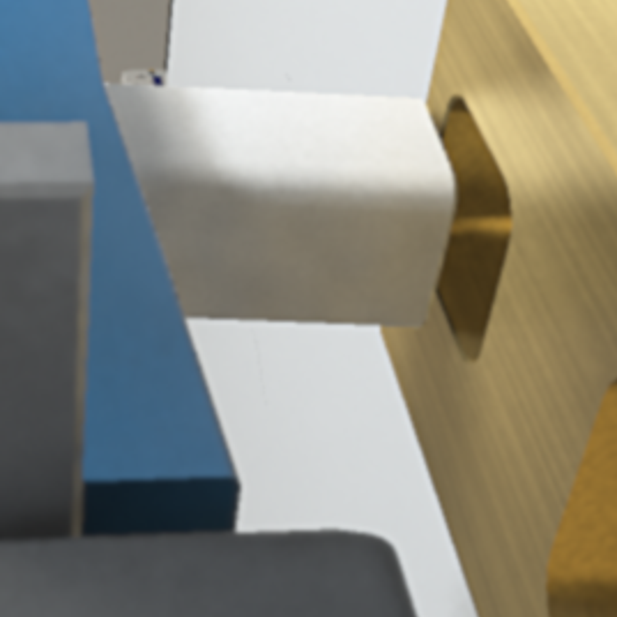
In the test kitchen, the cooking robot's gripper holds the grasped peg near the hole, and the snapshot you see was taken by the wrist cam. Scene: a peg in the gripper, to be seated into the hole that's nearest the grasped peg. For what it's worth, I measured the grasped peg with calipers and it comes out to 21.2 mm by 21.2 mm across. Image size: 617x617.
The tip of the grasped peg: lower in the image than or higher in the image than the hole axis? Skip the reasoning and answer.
higher

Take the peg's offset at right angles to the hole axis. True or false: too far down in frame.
False

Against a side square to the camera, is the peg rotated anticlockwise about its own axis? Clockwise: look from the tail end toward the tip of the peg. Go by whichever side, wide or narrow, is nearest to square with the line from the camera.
no

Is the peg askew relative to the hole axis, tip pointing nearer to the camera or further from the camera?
nearer

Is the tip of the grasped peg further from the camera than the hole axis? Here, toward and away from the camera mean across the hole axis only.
yes

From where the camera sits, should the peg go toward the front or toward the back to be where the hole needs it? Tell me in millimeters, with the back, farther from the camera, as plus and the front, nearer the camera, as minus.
-7 mm

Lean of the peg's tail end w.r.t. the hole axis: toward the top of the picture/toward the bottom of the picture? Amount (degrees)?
3 deg up

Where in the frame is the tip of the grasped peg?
(423, 212)

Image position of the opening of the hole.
(462, 227)

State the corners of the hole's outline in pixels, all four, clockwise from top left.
(452, 80), (517, 206), (472, 380), (417, 245)

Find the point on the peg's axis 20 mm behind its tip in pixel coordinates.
(253, 204)

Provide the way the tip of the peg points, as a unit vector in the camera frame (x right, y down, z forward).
[1.00, 0.04, 0.06]

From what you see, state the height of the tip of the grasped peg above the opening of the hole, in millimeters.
2

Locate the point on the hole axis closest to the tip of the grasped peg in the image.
(443, 228)

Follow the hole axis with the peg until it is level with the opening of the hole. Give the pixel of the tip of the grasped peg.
(441, 211)

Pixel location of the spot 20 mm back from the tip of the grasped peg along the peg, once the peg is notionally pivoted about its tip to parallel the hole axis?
(254, 214)
